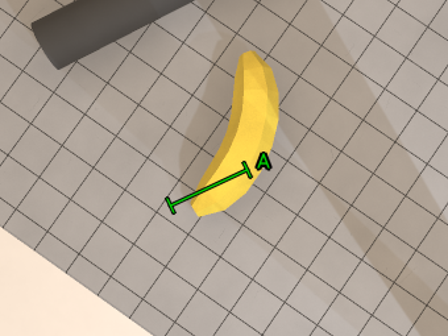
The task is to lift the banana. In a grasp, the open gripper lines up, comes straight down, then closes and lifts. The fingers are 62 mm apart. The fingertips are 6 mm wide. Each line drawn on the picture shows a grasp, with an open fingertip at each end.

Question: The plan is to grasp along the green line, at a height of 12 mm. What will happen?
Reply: A finger hits the banana on the way in.
